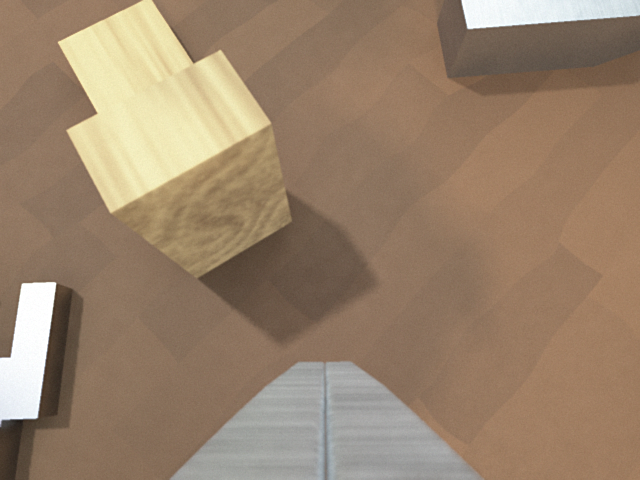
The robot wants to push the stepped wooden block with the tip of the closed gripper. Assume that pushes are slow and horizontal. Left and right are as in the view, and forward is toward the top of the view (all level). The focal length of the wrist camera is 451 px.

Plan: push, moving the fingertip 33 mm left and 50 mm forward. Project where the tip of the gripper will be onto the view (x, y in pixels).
[201, 182]

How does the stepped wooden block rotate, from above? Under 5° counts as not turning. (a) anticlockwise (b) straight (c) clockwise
b
